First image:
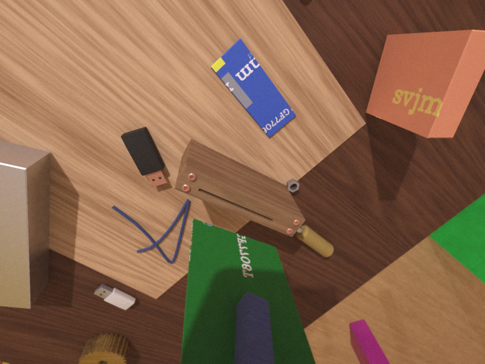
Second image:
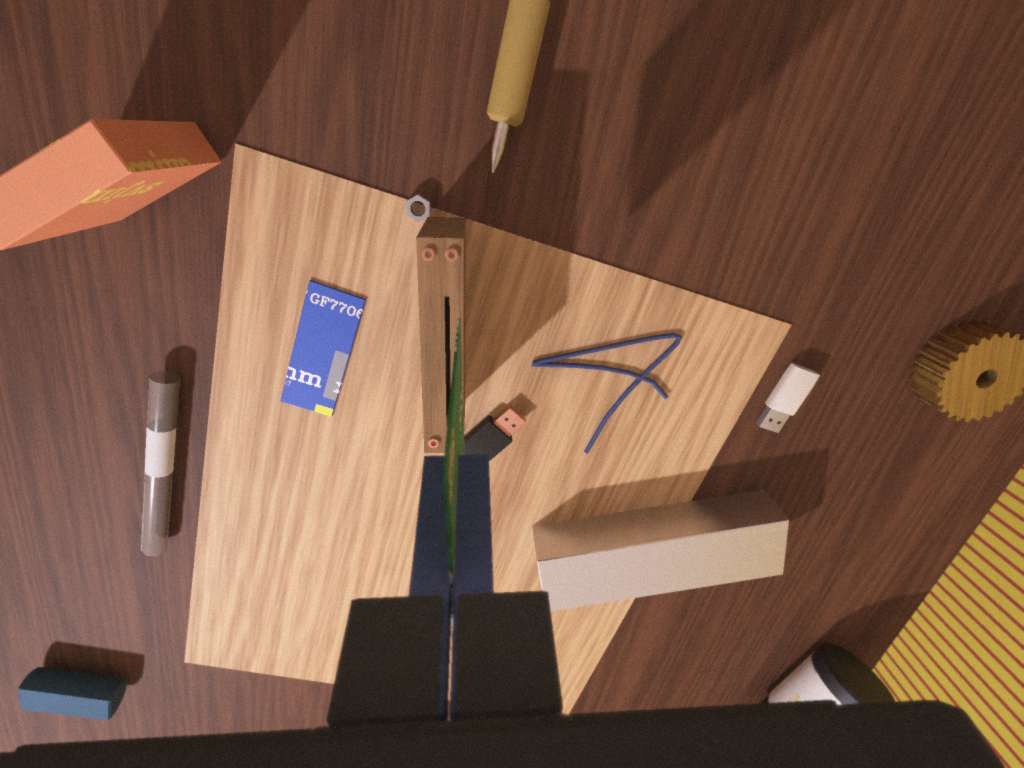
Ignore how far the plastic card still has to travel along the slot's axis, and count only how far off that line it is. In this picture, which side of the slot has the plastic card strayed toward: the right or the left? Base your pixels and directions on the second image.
It has strayed toward the right.
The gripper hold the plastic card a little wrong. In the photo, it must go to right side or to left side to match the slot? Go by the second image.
Left side
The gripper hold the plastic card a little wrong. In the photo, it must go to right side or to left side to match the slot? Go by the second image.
Left side
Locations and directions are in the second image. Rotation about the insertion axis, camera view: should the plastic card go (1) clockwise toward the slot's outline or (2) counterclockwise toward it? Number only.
1
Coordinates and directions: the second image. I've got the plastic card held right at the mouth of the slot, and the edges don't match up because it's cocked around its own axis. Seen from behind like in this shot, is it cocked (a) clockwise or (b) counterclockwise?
b
